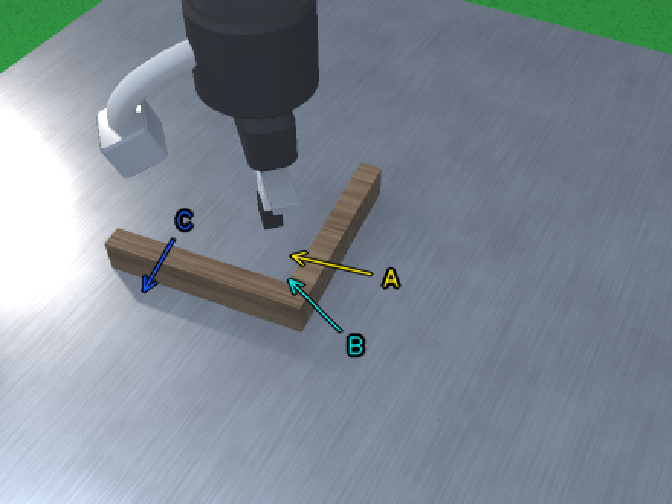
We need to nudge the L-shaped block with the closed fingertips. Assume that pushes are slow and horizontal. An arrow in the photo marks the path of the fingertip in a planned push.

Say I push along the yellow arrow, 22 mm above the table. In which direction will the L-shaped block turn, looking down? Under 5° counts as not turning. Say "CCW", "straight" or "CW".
straight
